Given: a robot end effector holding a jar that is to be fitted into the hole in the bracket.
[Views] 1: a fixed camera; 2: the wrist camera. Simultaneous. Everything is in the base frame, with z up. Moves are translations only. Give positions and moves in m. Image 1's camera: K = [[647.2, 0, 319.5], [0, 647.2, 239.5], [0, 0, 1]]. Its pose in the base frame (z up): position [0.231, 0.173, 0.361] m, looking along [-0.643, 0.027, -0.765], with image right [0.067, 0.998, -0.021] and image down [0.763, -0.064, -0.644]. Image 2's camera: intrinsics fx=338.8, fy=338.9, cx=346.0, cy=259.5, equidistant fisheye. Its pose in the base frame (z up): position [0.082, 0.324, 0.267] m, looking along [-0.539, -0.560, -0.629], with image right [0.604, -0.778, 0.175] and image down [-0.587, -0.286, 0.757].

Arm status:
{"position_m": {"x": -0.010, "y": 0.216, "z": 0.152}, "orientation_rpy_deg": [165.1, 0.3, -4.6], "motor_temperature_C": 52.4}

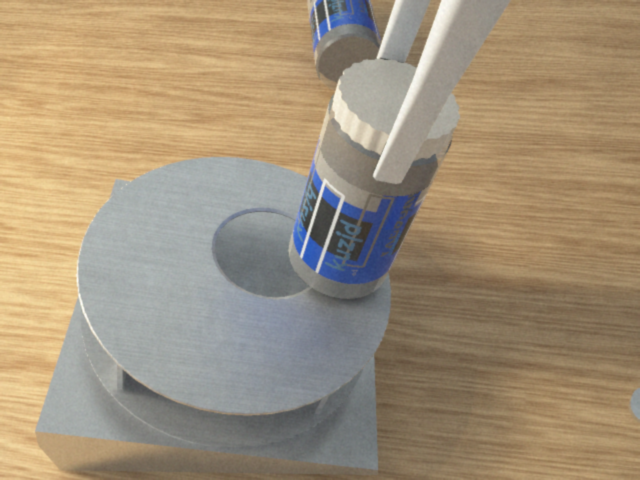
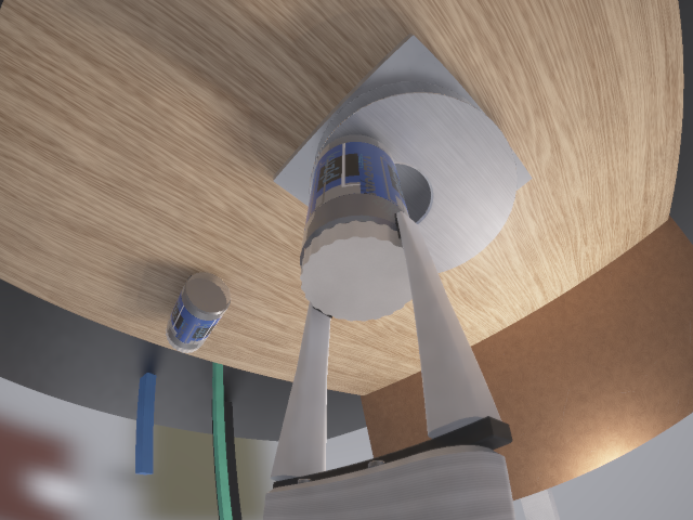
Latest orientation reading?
[165.1, 0.3, -4.6]
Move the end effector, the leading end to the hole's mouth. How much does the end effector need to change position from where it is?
{"x": -0.002, "y": -0.041, "z": 0.008}
